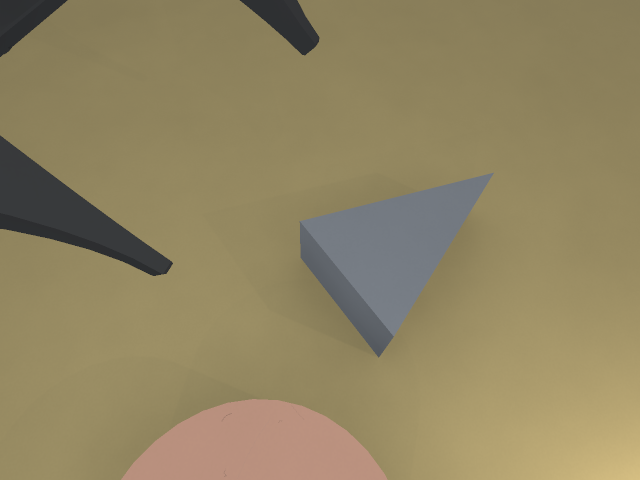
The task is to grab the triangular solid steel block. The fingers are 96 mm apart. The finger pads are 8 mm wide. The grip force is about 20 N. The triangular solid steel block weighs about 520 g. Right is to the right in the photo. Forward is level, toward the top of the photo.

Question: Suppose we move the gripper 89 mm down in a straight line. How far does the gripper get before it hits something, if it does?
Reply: About 61 mm
